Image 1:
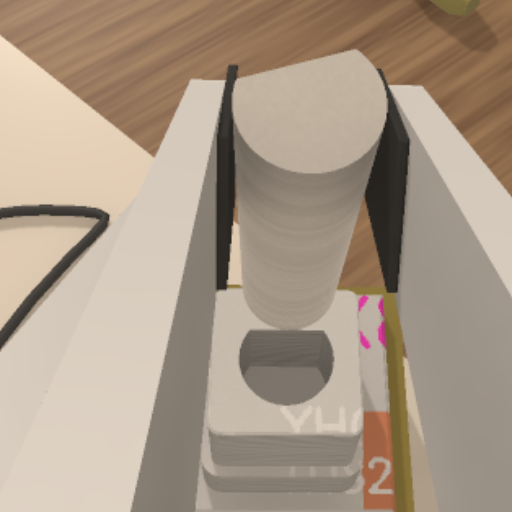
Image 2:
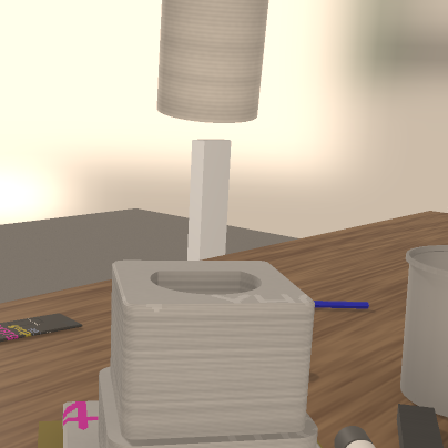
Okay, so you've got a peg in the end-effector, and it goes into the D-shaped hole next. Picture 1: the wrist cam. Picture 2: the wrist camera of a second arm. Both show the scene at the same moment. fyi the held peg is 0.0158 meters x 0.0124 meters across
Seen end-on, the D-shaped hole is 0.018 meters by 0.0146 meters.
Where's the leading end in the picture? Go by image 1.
[289, 282]
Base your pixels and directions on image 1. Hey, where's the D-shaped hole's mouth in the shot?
[286, 357]
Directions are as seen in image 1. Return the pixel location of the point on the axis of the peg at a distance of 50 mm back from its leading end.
[302, 165]
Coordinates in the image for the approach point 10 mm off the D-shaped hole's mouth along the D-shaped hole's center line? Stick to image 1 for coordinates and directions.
[288, 337]
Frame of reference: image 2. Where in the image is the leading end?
[207, 111]
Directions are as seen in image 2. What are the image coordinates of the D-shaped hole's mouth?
[206, 279]
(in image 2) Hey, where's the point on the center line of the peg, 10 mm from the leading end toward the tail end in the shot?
[211, 45]
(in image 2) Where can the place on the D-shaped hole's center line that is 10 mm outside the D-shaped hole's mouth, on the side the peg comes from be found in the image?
[208, 218]
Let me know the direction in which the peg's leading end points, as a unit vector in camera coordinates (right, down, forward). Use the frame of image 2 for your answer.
[-0.08, 0.92, 0.39]
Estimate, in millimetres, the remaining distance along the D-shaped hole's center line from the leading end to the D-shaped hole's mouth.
26.4 mm
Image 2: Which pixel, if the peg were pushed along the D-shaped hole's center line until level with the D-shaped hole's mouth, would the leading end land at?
[199, 275]
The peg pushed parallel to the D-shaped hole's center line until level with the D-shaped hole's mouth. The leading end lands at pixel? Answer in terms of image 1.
[284, 343]
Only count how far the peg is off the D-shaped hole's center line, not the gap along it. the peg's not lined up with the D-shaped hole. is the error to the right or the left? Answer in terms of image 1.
to the left
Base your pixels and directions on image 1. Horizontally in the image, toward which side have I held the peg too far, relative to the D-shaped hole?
The left.
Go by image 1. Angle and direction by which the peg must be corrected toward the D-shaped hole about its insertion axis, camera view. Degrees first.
17° clockwise
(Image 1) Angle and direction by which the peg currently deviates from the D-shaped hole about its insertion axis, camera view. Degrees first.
17° counterclockwise
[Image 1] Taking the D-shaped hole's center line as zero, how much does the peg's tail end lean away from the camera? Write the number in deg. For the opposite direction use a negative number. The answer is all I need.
-10
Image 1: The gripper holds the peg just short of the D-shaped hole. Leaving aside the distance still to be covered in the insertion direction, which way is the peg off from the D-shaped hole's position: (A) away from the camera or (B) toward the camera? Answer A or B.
A
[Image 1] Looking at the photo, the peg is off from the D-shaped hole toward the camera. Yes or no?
No
